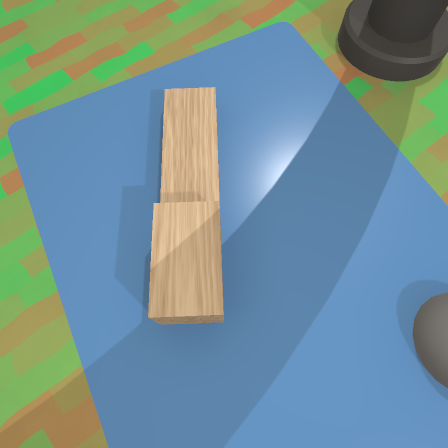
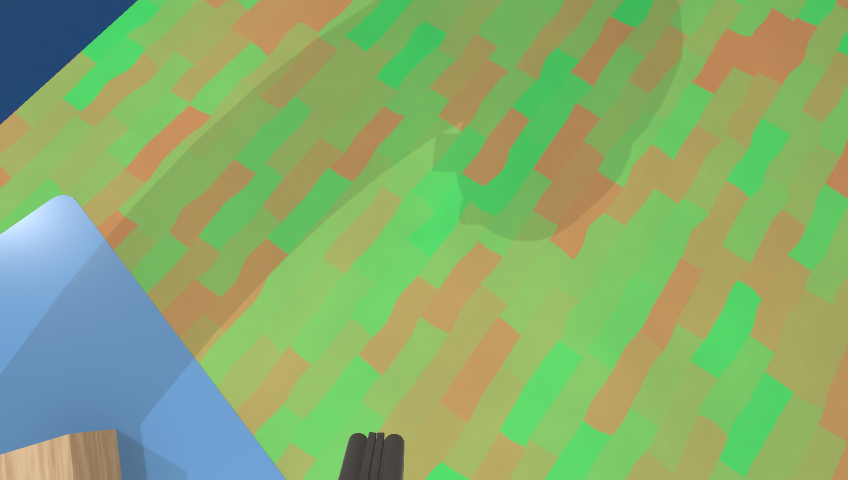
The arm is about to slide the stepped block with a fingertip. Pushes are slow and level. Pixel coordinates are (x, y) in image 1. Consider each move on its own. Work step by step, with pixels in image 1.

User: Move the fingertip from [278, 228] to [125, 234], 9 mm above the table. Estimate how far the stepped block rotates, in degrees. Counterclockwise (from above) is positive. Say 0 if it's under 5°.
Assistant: Center of mass: [190, 209]
Looking along the push, its line passes 13 mm left of the center of mass.
Pushing on the left turns it clockwise.
Answer: -37

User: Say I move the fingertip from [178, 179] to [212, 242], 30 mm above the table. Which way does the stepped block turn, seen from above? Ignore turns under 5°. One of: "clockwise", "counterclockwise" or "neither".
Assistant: Center of mass: [190, 209]
Looking along the push, its line passes 1 mm left of the center of mass.
That leaves almost no lever to turn it.
Answer: neither

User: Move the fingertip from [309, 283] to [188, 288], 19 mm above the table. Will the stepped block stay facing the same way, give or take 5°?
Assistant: Center of mass: [190, 209]
Looking along the push, its line passes 52 mm left of the center of mass.
Pushing on the left turns it clockwise.
Answer: No

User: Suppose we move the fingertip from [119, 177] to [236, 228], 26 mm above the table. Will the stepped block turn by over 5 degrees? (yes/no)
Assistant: Center of mass: [190, 209]
Looking along the push, its line passes 4 mm right of the center of mass.
That leaves almost no lever to turn it.
Answer: no

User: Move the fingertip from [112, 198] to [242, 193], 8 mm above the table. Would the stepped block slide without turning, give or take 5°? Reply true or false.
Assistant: Center of mass: [190, 209]
Looking along the push, its line passes 13 mm left of the center of mass.
Pushing on the left turns it clockwise.
Answer: false
